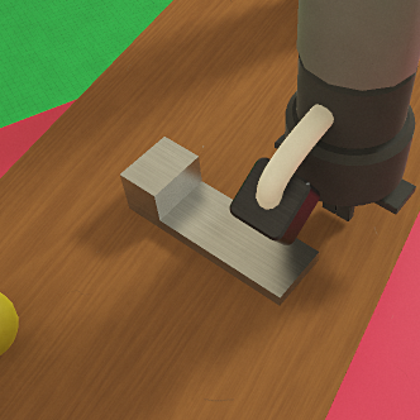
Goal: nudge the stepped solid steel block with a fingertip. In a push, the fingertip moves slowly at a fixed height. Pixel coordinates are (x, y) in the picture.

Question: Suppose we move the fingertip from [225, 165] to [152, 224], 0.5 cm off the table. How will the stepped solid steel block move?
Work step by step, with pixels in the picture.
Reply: In the picture, it goes mostly left.
The center of mass is at [199, 210]. Projected to the push's height, it's at [200, 216].
The push's line passes above the center of mass.
Pushing left, above the center of mass, turns it counterclockwise.
Answer: It slides, and turns counterclockwise by about 35° (seen from above).
